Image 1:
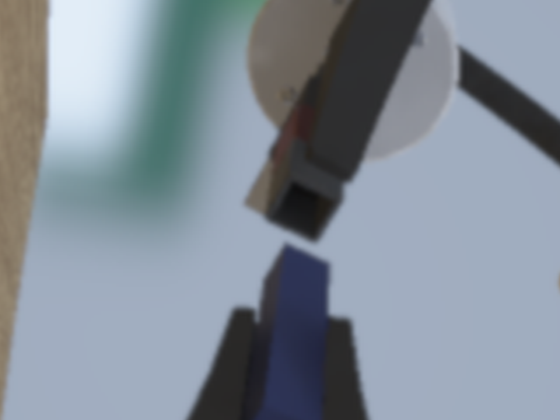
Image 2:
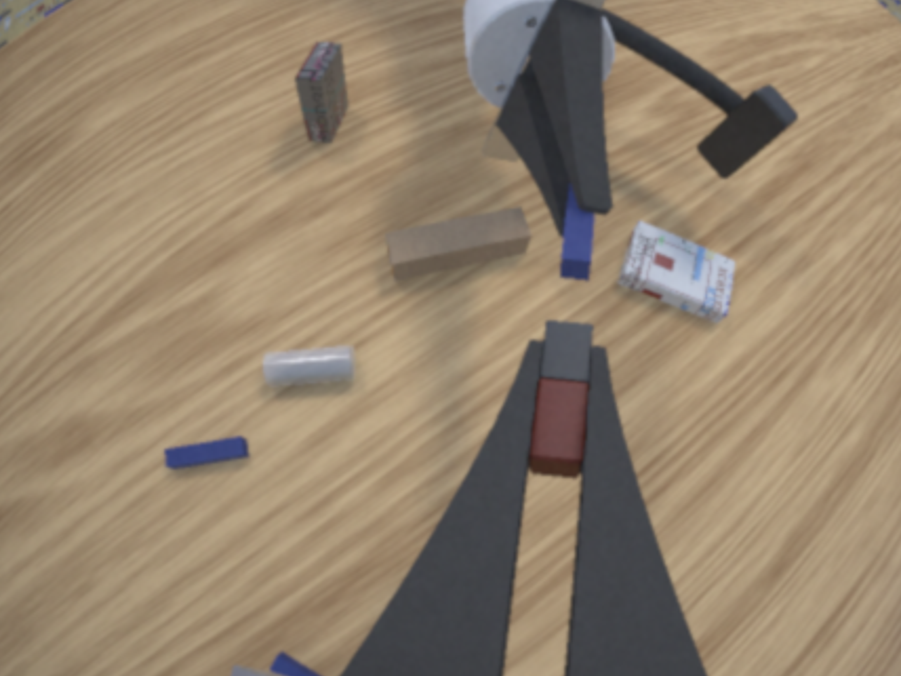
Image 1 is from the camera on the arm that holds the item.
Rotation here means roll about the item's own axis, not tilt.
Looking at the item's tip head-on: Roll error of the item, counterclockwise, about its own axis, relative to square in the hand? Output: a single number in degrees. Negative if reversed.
22
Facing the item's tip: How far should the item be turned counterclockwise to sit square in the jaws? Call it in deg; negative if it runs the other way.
-22
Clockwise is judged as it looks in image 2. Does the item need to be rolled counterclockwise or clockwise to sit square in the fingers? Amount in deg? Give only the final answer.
clockwise, 22 degrees
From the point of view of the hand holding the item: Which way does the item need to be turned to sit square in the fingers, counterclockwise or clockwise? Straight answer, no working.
counterclockwise
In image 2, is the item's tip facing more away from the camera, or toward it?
toward
